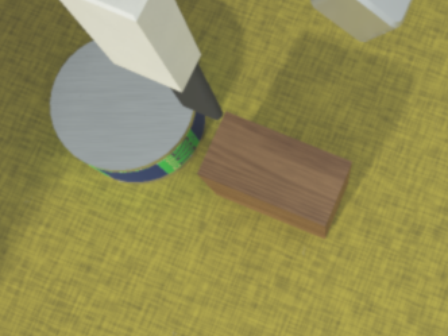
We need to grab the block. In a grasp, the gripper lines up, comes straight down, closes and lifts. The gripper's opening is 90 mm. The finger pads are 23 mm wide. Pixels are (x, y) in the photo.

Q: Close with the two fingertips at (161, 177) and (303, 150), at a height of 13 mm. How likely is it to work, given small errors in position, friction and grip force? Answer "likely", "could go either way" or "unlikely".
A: unlikely
